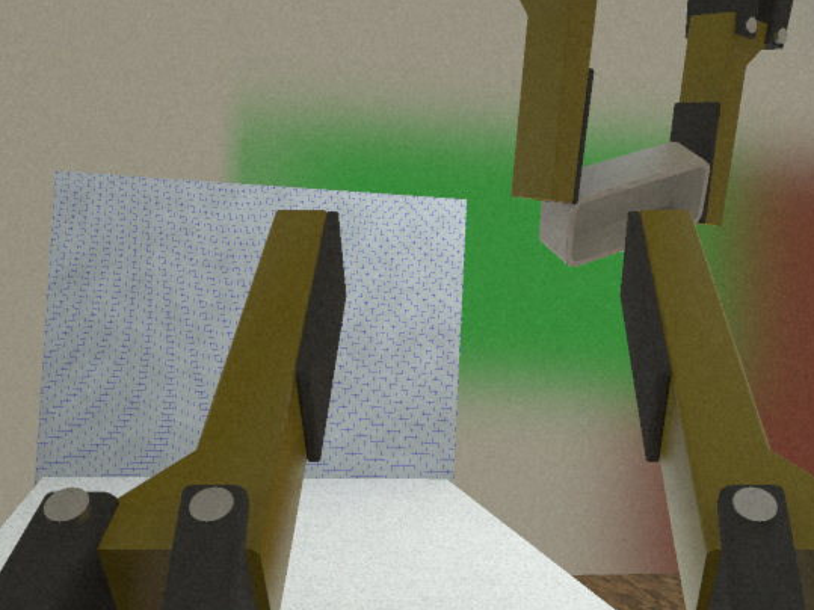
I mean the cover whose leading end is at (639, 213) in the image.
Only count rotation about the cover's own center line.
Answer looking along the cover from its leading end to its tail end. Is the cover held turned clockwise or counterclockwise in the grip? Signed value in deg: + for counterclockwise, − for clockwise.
+23
